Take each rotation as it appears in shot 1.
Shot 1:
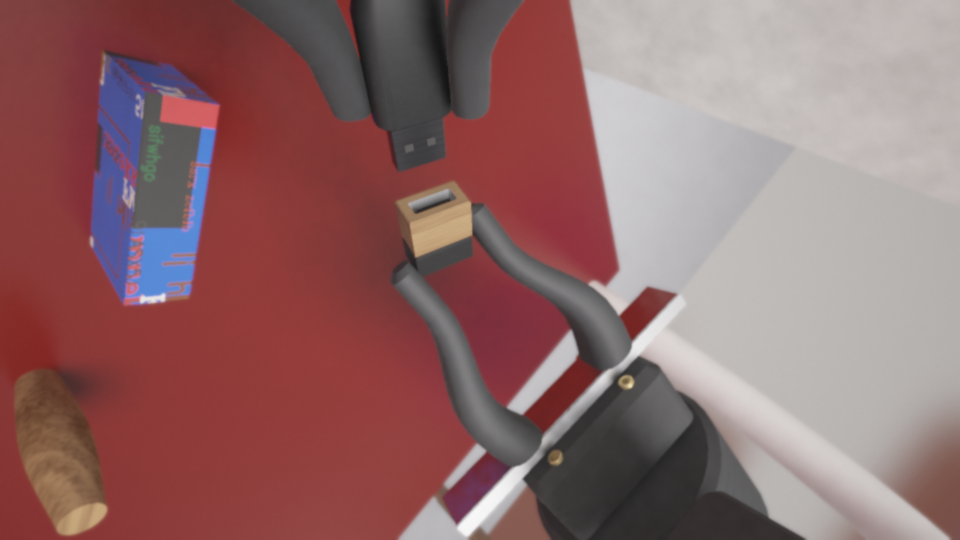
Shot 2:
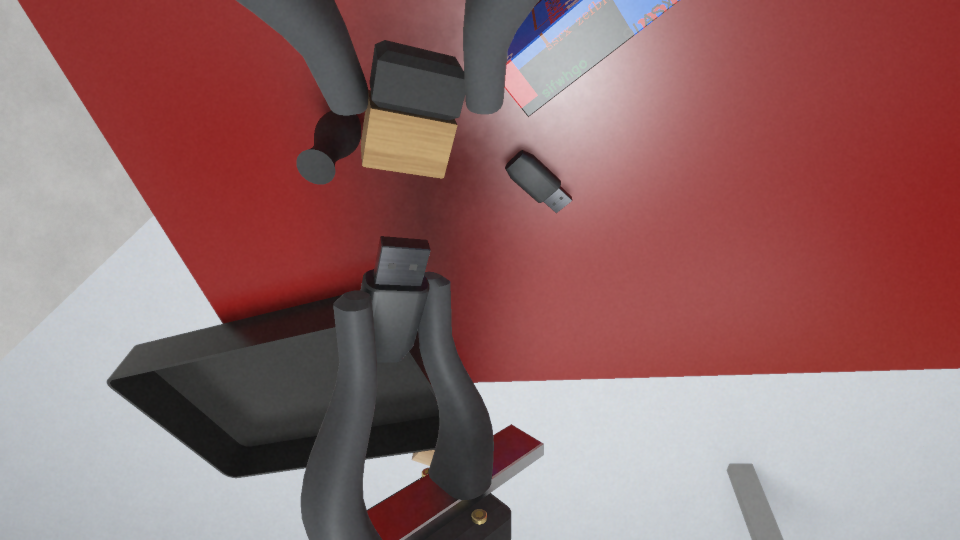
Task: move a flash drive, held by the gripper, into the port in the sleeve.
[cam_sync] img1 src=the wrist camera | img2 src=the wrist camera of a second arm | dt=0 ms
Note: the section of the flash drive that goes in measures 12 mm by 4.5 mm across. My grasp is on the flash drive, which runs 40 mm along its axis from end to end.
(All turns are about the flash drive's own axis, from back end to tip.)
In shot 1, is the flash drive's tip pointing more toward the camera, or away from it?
away
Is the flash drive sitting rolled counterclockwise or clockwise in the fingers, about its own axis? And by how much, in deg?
25° counterclockwise
